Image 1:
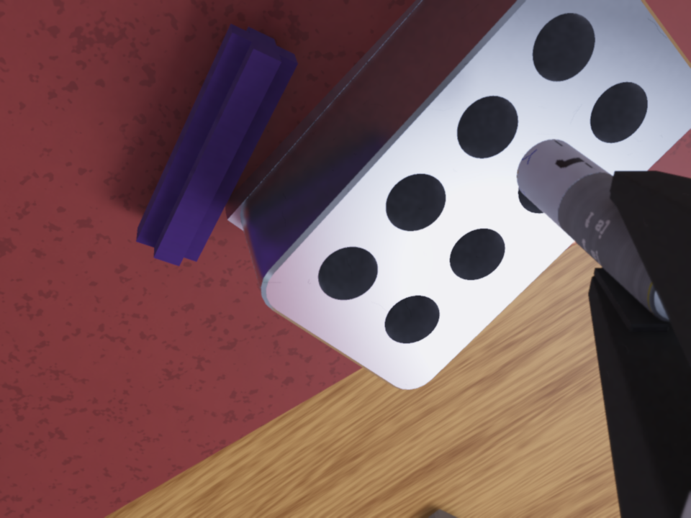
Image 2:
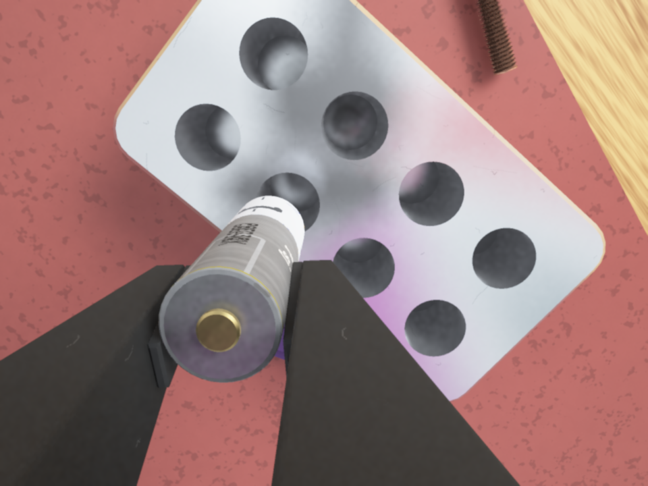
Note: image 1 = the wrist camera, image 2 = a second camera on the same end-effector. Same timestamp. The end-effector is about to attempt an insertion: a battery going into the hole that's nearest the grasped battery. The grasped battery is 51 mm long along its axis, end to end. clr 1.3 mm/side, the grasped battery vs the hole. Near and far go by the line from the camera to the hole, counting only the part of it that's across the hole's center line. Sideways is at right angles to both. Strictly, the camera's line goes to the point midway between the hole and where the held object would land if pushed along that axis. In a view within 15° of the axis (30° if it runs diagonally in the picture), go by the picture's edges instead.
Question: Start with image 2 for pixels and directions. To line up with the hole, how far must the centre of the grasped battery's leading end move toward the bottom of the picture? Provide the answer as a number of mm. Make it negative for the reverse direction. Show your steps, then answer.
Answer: Leading end at [269, 230], hole at [287, 204]
Gap along the axis ≈ 30.4 mm
Pushed straight in, it lands at [283, 204]
Its miss has a component of 0.8 px toward the top of the picture
Scale that way ≈ 3.79 px/mm
Offset = 0.8 / 3.79 = 0.2 mm
Final answer: +0.2
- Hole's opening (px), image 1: [487, 127]
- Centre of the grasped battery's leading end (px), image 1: [545, 169]
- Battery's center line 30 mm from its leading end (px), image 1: [621, 231]
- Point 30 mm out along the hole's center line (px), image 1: [542, 173]
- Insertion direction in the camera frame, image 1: [-0.24, -0.49, 0.84]
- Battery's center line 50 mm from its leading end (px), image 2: [219, 328]
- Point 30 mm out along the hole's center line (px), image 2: [275, 230]
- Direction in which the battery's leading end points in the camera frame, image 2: [0.02, -0.24, 0.97]
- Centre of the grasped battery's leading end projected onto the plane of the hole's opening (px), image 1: [489, 123]
